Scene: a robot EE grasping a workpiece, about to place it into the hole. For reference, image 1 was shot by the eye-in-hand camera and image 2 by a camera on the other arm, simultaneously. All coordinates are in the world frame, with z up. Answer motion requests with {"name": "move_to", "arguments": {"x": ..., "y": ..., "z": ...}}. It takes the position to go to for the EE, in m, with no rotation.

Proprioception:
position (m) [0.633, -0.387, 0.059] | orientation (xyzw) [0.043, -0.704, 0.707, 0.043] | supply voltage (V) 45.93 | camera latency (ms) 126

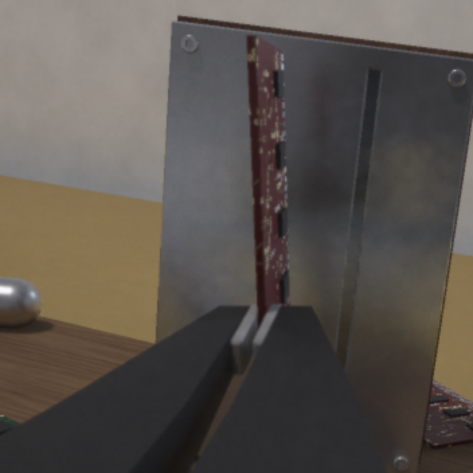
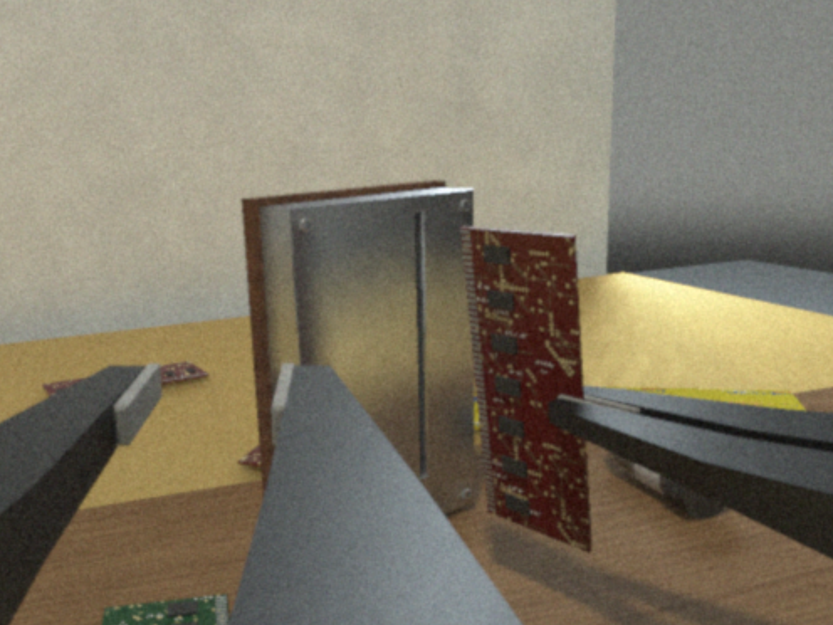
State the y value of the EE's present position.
-0.387
